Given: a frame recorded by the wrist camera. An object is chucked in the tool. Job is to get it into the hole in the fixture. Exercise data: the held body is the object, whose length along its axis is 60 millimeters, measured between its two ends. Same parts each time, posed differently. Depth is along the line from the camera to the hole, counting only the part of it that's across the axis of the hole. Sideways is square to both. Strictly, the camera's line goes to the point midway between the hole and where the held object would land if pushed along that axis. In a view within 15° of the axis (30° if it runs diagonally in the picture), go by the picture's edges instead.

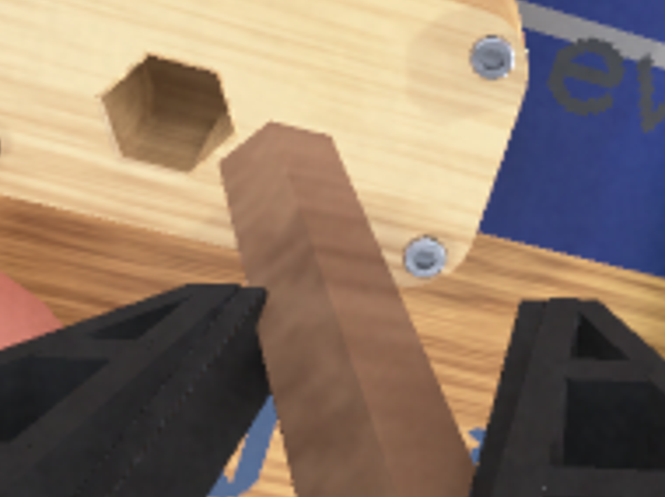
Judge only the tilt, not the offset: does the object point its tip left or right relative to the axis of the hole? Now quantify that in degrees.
16.3 degrees left
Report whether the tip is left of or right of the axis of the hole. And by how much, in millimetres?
14.3 mm right
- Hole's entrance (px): (168, 116)

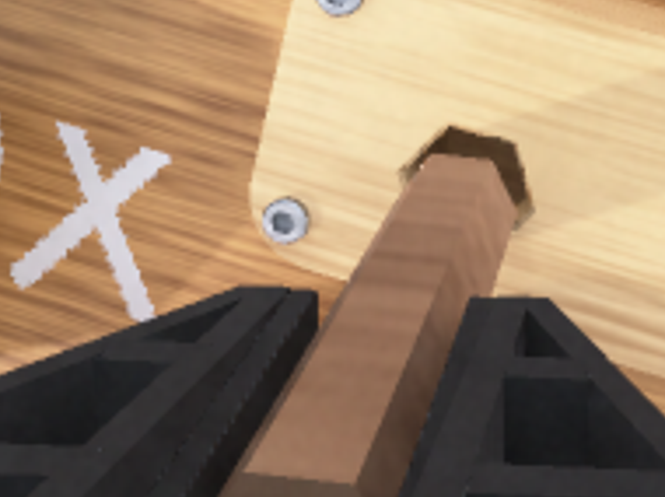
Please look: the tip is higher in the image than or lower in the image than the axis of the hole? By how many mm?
0.8 mm lower
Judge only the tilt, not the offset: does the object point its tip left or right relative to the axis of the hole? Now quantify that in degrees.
4.4 degrees left
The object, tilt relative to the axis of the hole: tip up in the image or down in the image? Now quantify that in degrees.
4.9 degrees up
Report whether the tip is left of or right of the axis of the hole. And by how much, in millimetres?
0.2 mm left
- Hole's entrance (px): (466, 191)

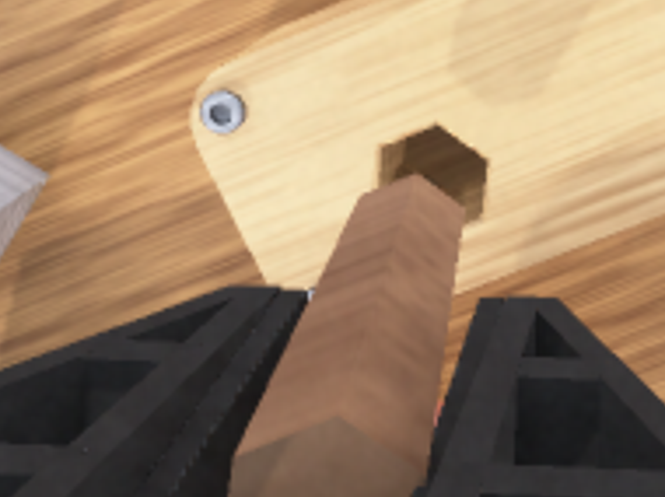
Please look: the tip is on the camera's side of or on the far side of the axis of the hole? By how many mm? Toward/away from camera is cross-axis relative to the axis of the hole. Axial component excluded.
0.1 mm to the far side
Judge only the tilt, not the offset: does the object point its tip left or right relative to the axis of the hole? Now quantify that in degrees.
3.1 degrees left
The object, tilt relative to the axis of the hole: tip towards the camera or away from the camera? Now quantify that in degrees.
6.5 degrees away
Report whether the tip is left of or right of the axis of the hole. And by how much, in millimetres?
0.1 mm right
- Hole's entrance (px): (430, 184)

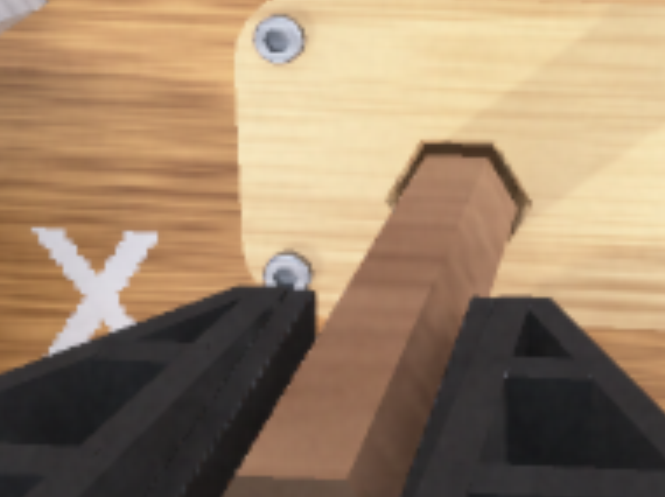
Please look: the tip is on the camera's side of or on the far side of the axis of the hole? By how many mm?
0.0 mm
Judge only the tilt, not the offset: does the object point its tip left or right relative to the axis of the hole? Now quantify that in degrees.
0.0 degrees
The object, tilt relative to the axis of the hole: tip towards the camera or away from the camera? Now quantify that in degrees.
0.0 degrees
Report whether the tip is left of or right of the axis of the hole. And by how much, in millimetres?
0.0 mm
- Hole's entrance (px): (458, 202)

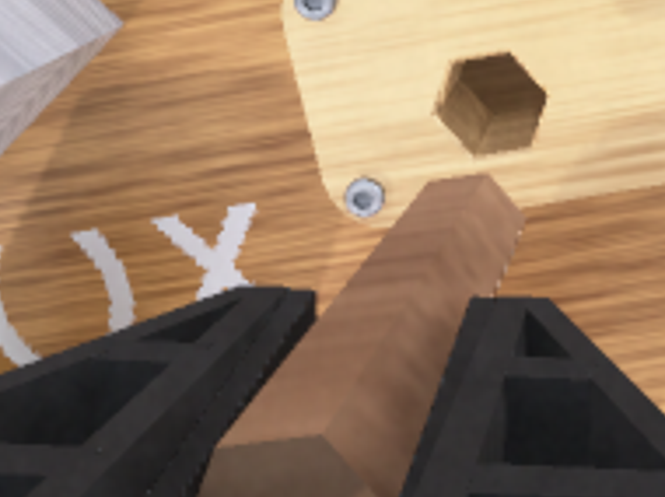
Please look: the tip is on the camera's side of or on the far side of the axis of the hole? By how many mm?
5.3 mm to the far side
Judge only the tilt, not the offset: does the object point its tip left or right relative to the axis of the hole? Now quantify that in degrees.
3.2 degrees right
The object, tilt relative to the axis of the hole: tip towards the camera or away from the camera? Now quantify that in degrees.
3.6 degrees away
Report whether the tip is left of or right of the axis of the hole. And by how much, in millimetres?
3.5 mm right
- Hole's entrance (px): (491, 106)

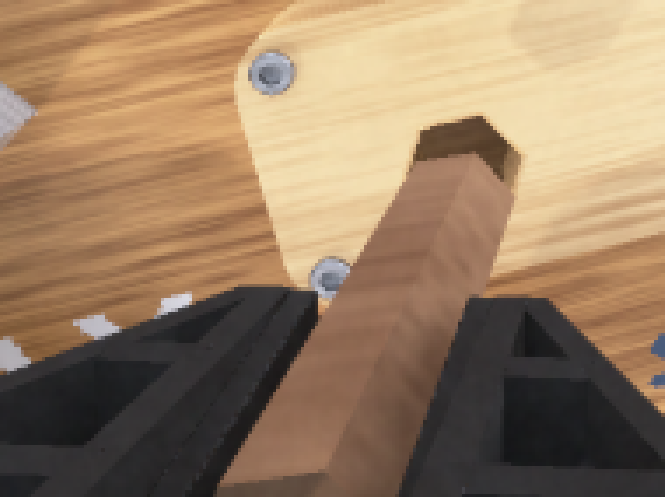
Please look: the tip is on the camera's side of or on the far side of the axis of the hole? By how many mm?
2.3 mm to the camera's side
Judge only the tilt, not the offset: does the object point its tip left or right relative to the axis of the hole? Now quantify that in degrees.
8.9 degrees right
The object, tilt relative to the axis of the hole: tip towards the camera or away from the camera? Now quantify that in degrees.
2.4 degrees towards
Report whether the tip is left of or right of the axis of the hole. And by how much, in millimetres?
0.7 mm left
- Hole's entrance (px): (464, 171)

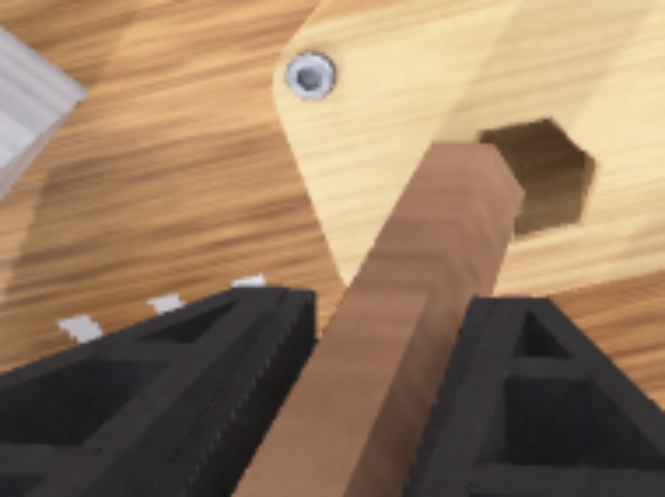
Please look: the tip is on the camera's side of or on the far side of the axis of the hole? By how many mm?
2.1 mm to the far side
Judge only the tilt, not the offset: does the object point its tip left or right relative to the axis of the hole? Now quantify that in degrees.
3.3 degrees right
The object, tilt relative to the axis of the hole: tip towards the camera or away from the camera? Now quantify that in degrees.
2.0 degrees away
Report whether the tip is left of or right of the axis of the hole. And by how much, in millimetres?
7.2 mm left
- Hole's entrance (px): (530, 181)

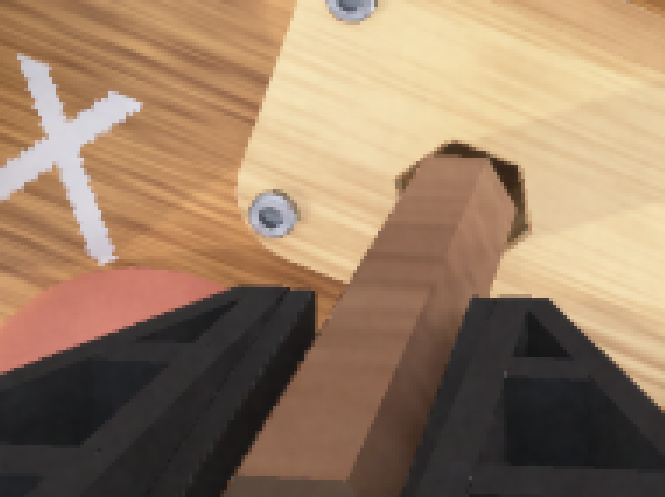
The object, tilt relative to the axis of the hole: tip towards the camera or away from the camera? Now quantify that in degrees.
4.2 degrees away
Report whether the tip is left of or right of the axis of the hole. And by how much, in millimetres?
0.8 mm left
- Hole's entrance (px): (464, 206)
